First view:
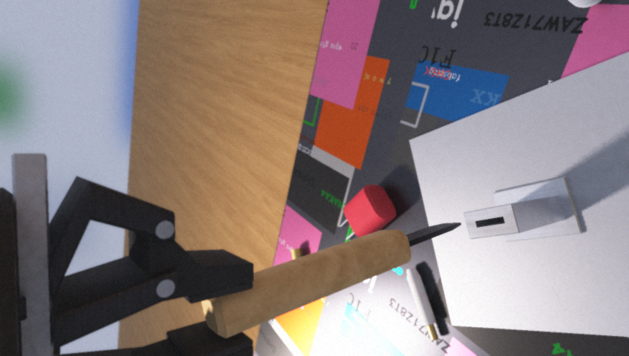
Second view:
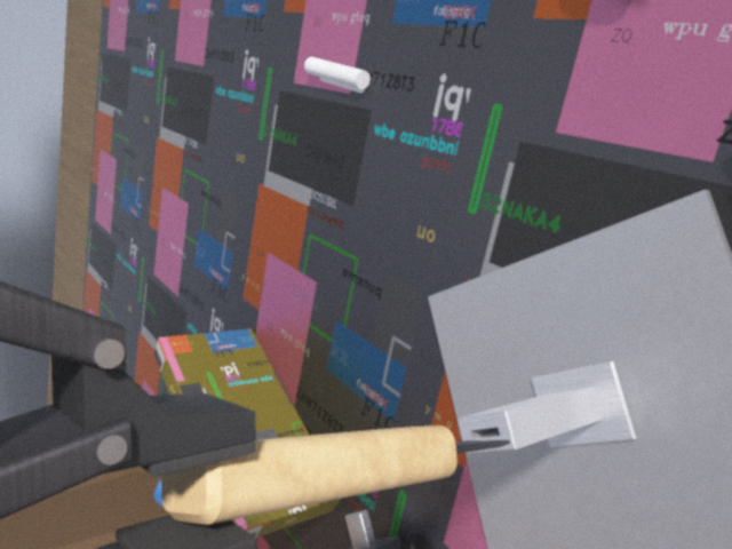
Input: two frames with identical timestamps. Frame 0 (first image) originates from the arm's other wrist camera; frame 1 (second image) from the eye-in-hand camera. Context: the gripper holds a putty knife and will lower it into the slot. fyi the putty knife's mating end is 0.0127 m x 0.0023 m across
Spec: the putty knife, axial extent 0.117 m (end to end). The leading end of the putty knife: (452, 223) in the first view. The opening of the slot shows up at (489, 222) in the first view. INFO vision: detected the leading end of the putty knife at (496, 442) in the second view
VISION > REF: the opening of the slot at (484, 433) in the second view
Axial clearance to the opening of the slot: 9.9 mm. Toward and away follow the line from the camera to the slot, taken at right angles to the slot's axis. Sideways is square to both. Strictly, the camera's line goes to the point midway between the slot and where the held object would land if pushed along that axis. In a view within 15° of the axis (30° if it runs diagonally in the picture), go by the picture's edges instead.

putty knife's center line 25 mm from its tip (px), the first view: (415, 237)
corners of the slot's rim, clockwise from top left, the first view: (475, 221), (503, 216), (505, 223), (476, 227)
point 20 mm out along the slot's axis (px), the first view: (467, 227)
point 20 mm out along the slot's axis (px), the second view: (446, 444)
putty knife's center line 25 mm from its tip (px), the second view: (453, 447)
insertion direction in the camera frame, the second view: [0.78, -0.03, 0.63]
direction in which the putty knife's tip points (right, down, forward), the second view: [0.68, 0.13, 0.72]
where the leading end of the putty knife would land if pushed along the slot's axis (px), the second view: (514, 436)
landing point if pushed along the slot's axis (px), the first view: (463, 221)
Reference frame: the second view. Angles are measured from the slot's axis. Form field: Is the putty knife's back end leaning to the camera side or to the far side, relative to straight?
The back end leans 11° to the camera side.
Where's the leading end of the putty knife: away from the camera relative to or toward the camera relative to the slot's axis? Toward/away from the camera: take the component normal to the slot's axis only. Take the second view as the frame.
toward
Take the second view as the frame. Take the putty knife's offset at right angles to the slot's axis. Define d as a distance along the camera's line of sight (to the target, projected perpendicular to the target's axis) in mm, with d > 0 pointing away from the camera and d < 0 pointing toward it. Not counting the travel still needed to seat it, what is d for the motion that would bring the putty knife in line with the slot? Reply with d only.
12
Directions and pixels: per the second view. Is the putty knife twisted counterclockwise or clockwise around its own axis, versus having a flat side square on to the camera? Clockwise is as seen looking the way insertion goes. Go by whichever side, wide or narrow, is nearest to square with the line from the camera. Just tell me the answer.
clockwise
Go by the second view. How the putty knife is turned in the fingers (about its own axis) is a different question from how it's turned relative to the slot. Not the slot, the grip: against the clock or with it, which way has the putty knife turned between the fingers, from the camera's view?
against
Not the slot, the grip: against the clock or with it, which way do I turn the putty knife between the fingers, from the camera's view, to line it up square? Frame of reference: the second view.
with
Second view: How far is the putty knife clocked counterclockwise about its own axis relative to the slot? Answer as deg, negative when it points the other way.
-5
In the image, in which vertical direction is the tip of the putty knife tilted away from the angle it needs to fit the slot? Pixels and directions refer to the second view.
Down
